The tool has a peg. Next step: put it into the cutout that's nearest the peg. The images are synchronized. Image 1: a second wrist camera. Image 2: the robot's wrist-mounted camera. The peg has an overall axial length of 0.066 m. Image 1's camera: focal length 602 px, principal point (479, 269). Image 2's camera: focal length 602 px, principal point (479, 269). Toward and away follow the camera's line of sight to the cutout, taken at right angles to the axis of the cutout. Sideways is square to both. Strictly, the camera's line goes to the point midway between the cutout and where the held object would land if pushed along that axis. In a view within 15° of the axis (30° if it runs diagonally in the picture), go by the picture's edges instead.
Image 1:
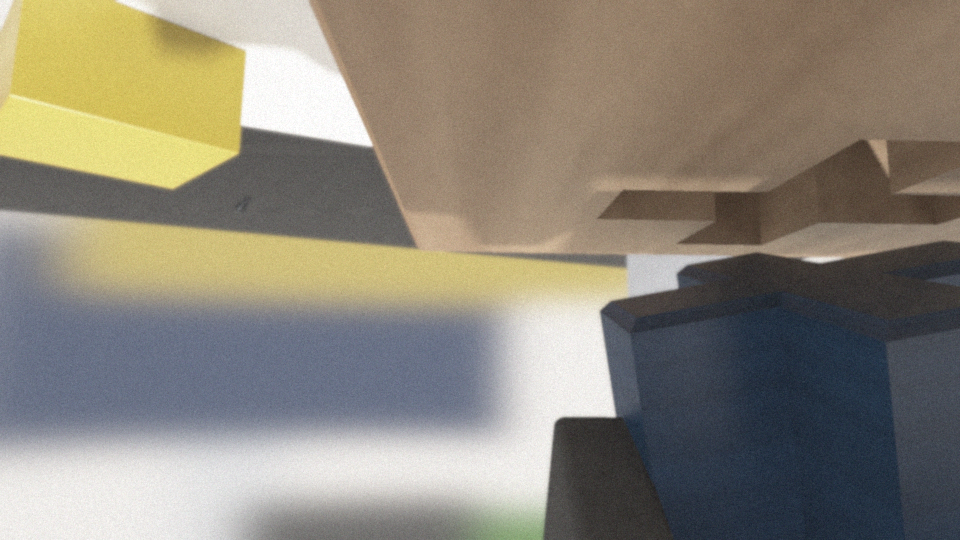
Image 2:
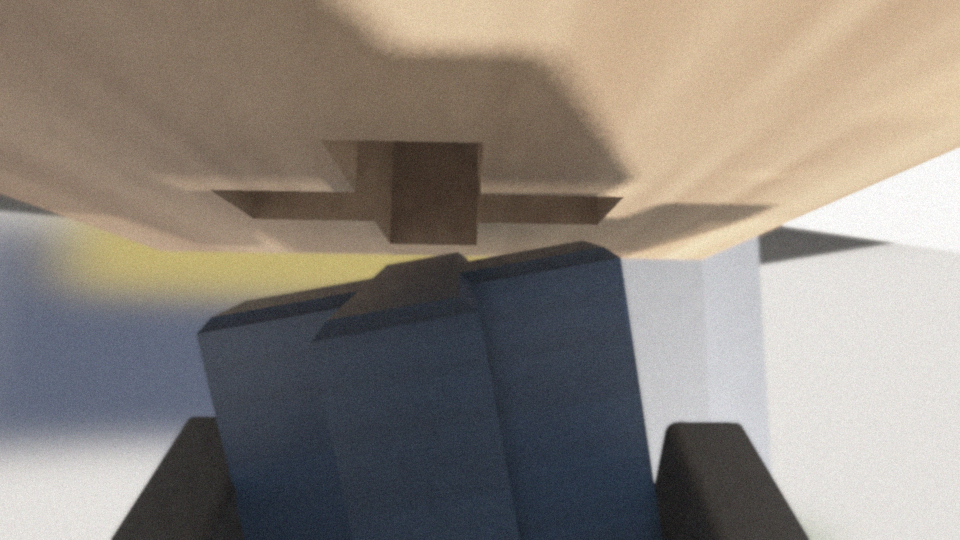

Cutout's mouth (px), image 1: (795, 208)
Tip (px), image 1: (802, 275)
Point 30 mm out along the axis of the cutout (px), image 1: (814, 489)
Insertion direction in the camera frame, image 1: [0.01, -0.99, 0.15]
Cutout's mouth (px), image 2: (422, 208)
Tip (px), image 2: (412, 275)
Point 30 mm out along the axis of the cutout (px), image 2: (415, 489)
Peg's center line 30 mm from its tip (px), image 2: (461, 536)
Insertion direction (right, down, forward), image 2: [0.01, -0.99, 0.15]
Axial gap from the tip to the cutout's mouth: 7.8 mm
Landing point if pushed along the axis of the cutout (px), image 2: (414, 204)
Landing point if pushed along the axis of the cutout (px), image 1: (797, 204)

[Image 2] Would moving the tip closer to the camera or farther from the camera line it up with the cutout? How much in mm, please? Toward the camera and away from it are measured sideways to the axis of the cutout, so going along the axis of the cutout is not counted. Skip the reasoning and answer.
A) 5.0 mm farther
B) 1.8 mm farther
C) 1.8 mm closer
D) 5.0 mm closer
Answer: B

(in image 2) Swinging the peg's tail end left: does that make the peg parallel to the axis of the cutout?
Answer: Yes

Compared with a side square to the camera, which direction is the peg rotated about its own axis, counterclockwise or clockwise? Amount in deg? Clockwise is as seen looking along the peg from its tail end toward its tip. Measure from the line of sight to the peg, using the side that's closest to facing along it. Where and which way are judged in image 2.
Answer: Counterclockwise, 5°

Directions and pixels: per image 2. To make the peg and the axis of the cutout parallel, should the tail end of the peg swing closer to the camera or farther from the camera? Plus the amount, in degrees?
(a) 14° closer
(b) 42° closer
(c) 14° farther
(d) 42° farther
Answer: a
